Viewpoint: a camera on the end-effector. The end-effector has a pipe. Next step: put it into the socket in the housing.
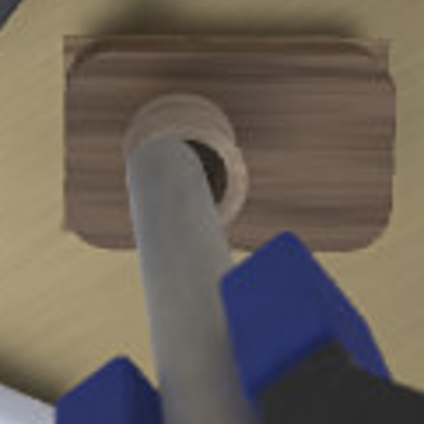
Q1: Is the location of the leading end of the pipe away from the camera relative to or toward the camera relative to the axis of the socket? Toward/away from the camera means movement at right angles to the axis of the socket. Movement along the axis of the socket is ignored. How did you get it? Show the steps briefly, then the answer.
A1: Tip at (164, 174), socket at (186, 182)
Gap along the axis ≈ 4.9 mm
Pushed straight in, it lands at (162, 164)
Its miss has a component of 22.1 px toward the camera
Scale that way ≈ 6.9 px/mm
Offset = 22.1 / 6.9 = 3.2 mm
Final answer: Toward

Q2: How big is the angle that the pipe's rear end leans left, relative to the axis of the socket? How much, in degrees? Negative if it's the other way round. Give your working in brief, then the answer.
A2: Tip at (164, 174)
50 mm back along its center line: (197, 309)
If it were straight, that would be at (185, 310)
The difference has a component of 11.5 px right
At about 9.62 px/mm, that's 11.5 / 9.62 = 1.2 mm
Its rear end leans asin(1.2 / 50) = 1° that way, so its tip points left
Final answer: -1

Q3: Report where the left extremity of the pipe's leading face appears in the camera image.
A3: (126, 180)

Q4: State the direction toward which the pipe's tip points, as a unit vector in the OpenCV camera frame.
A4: [-0.02, -0.17, 0.98]
